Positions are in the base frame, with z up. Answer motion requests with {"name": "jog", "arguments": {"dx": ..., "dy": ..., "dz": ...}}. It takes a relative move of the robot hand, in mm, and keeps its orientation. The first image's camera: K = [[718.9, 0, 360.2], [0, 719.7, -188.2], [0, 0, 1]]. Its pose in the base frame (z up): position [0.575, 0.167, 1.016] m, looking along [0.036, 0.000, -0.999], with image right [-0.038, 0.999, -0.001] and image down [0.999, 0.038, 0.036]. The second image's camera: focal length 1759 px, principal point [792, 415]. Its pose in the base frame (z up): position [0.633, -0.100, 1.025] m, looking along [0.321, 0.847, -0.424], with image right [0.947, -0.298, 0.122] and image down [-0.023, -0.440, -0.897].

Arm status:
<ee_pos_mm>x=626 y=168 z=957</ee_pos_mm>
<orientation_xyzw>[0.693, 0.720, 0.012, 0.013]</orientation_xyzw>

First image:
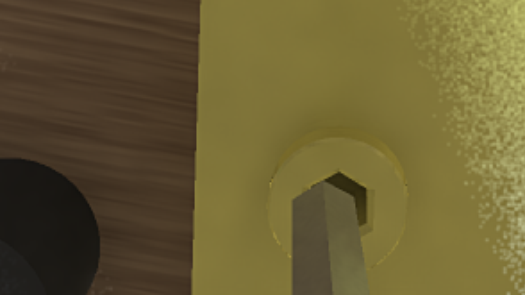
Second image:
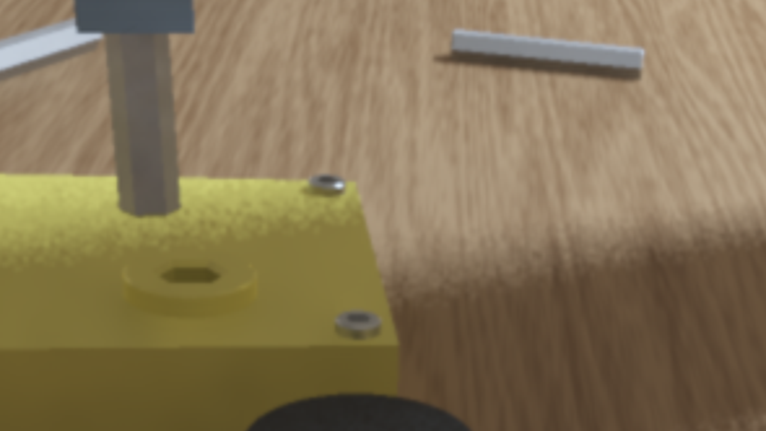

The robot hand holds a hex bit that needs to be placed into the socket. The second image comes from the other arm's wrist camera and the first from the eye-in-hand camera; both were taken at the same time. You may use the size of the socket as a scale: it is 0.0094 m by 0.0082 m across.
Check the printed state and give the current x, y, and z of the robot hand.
x=626 y=168 z=957
